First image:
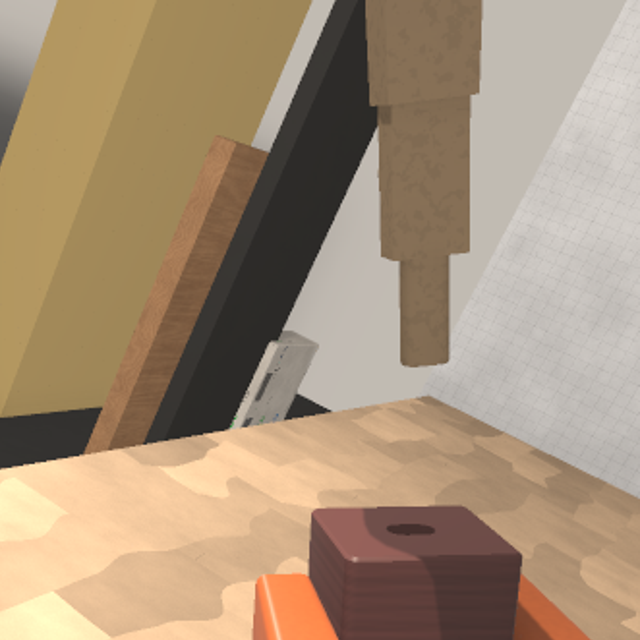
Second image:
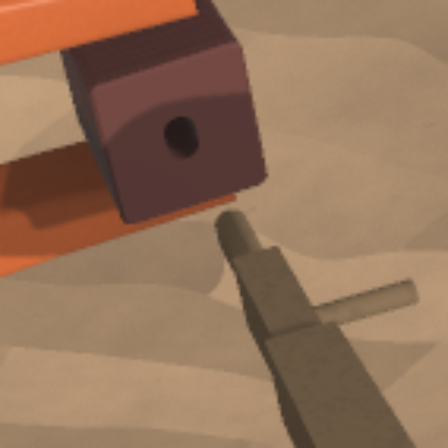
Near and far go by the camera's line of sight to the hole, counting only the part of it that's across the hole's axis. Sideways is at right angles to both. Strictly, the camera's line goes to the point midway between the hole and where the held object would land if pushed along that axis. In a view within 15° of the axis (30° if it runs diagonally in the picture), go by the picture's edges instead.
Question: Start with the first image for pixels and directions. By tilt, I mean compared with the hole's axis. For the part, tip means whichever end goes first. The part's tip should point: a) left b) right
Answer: a
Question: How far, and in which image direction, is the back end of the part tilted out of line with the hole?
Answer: 4.7° to the left
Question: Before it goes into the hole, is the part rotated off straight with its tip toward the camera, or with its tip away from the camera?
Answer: It's rotated with its tip away from the camera.
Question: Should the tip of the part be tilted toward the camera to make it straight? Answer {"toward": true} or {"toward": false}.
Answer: {"toward": true}
